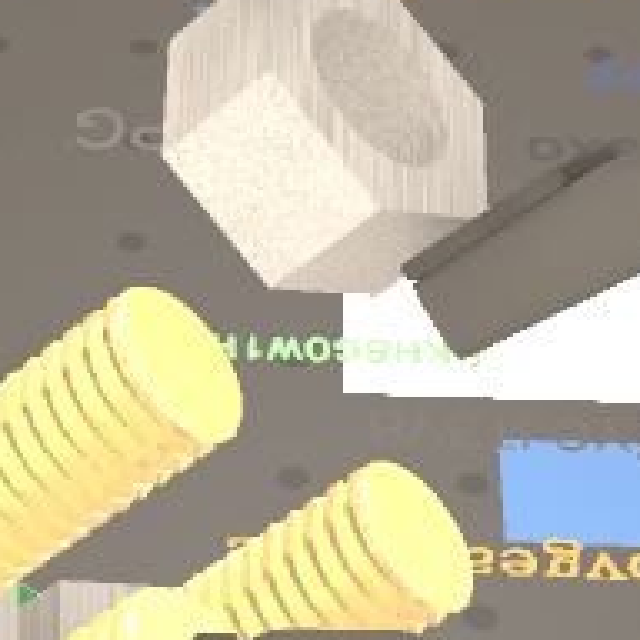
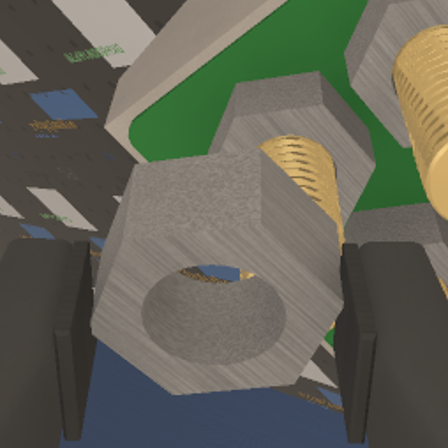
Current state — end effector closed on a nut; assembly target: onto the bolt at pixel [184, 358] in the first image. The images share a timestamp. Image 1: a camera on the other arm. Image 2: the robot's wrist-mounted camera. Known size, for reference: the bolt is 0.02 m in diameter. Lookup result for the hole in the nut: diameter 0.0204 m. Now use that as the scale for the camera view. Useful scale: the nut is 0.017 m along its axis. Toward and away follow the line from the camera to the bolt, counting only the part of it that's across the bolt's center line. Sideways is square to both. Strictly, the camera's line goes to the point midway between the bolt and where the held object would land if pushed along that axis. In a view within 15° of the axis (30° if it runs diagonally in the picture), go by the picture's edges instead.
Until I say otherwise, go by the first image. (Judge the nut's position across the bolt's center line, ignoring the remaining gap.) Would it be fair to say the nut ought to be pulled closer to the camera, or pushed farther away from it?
pulled
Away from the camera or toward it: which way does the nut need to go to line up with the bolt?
toward
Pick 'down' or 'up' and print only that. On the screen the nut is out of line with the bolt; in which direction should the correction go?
down
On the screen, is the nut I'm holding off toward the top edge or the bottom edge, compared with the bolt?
top
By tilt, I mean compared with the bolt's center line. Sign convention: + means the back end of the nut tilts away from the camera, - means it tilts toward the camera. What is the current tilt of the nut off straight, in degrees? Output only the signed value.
-8
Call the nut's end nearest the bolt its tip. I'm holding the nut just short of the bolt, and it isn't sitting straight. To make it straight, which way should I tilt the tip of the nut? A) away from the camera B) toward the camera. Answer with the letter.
B
